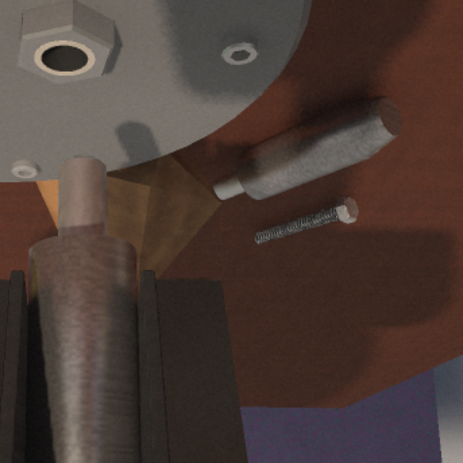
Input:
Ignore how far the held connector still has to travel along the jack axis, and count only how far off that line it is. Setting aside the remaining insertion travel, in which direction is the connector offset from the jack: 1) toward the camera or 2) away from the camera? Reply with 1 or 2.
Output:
1
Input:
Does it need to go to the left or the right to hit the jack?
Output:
left
